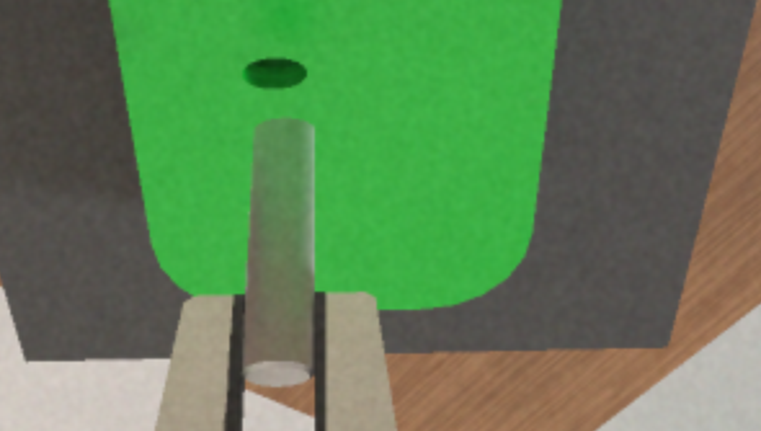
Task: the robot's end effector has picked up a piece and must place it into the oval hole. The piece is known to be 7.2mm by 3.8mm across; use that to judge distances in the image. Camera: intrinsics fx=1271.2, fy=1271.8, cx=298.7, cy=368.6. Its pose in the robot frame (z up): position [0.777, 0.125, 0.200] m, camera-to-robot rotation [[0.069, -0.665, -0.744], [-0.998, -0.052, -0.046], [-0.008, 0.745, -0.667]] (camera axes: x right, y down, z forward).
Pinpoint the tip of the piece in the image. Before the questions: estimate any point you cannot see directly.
[284, 128]
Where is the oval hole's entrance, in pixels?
[274, 73]
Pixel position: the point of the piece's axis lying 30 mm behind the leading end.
[279, 308]
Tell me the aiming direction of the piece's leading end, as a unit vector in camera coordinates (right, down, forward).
[0.01, -0.75, 0.67]
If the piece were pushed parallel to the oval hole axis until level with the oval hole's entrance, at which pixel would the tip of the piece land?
[285, 74]
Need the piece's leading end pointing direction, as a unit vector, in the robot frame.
[0.00, 0.00, -1.00]
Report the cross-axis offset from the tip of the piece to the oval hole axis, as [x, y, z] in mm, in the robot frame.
[0.1, 1.4, 0.0]
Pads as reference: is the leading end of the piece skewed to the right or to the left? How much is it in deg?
0°
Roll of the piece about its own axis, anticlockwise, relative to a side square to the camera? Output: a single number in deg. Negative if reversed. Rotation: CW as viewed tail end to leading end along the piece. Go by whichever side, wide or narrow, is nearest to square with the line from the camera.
4
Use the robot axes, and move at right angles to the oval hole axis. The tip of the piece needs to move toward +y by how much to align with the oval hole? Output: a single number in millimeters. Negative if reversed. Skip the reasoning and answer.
1.4
